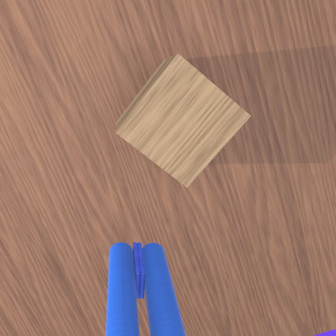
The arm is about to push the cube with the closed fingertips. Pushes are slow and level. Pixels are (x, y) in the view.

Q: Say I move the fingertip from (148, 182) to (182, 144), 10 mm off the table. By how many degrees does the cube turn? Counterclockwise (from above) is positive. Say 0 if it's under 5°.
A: 29
